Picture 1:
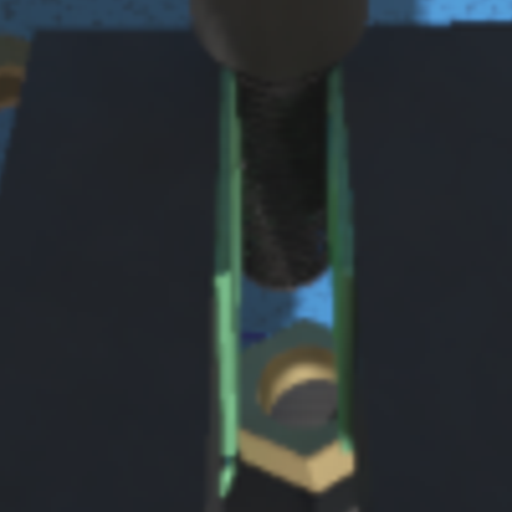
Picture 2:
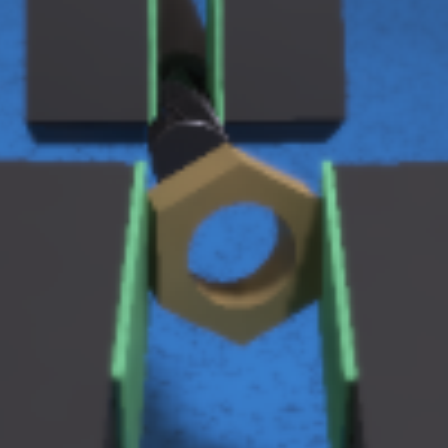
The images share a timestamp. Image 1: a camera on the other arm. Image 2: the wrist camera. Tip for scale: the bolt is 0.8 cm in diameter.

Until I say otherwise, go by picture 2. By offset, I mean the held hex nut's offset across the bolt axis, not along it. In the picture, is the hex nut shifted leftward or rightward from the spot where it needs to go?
It's shifted rightward.
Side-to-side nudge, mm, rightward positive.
-1.6 mm
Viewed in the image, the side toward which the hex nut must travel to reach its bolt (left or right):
Left
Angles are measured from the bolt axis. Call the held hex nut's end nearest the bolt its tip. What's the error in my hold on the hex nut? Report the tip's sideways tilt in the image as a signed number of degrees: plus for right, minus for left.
-7°
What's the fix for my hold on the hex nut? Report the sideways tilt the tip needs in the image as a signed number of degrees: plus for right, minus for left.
7°
